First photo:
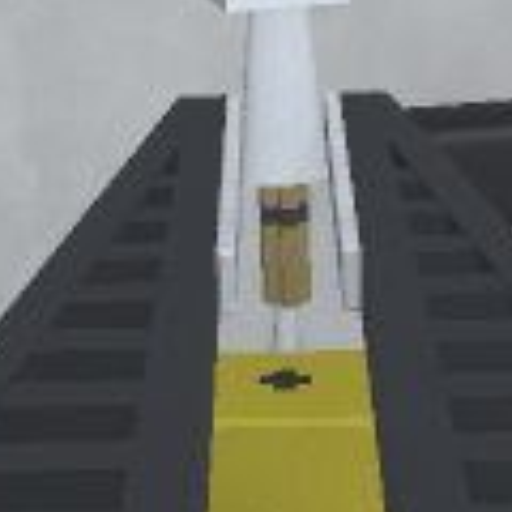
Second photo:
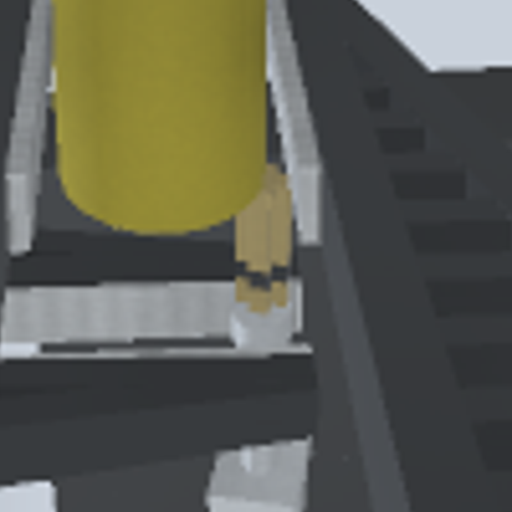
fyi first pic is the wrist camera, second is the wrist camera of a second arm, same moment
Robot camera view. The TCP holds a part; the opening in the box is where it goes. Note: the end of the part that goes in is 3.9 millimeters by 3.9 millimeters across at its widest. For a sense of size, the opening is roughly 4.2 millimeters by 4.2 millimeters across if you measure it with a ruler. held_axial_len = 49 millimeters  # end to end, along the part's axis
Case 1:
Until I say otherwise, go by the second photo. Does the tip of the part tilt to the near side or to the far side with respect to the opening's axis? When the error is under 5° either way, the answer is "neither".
neither
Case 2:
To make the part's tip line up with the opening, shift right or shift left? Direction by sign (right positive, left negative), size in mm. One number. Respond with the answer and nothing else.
-7.2
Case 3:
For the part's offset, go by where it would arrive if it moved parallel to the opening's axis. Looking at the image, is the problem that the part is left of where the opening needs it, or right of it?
It's right of it.
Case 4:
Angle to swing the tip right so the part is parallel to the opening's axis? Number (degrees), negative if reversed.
0
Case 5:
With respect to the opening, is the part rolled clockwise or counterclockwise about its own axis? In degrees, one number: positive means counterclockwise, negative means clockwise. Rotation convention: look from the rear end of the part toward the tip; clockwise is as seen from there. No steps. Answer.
16
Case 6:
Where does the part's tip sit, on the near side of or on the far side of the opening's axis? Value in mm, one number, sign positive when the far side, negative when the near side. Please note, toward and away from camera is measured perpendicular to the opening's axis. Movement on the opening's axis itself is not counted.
0.9
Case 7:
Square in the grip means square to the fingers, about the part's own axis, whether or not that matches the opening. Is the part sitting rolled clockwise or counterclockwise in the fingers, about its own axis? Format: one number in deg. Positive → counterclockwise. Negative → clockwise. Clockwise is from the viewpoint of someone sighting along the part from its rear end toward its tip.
15
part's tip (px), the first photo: (286, 300)
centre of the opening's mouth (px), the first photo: (284, 380)
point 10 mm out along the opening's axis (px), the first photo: (281, 263)
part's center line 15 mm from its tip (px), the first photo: (281, 130)
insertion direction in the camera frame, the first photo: [0.04, 0.98, 0.17]
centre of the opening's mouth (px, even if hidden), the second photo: (166, 138)
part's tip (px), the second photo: (264, 178)
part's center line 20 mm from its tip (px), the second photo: (262, 393)
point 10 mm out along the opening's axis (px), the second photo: (167, 250)
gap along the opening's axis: 4.1 mm
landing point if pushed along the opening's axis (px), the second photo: (264, 131)
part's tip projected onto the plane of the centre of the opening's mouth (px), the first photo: (288, 346)
